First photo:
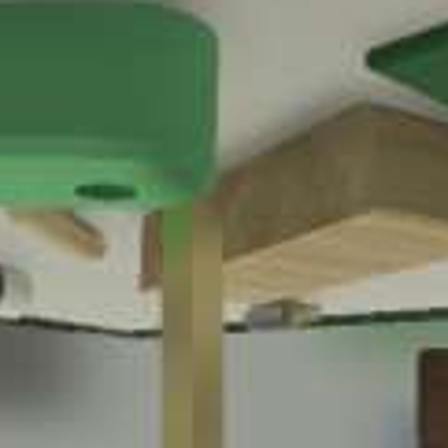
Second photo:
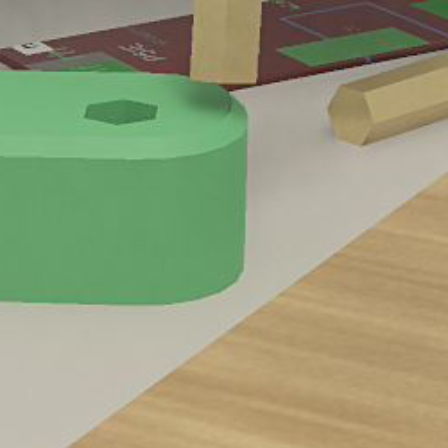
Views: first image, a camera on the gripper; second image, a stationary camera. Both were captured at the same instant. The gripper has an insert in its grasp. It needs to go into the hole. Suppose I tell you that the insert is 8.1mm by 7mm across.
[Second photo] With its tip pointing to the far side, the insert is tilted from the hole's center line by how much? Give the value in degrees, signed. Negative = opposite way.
-11
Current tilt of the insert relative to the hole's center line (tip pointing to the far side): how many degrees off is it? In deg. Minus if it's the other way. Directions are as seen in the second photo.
-11
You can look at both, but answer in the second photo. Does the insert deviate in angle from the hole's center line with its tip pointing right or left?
left
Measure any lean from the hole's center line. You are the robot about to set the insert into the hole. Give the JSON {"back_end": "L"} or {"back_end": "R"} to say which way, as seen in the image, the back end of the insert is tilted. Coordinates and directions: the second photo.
{"back_end": "R"}
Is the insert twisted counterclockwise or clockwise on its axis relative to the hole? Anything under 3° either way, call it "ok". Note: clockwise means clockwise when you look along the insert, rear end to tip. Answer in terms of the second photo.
ok
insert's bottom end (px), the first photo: (192, 214)
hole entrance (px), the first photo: (105, 192)
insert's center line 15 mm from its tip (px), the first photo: (192, 333)
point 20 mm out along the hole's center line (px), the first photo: (98, 353)
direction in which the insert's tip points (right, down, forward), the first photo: [0.00, -0.97, 0.25]
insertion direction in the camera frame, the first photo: [0.03, -1.00, 0.05]
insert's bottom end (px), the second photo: (223, 79)
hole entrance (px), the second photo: (121, 112)
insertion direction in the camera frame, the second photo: [0.04, 0.90, 0.44]
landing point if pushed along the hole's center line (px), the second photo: (222, 107)
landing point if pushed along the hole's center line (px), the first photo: (193, 189)
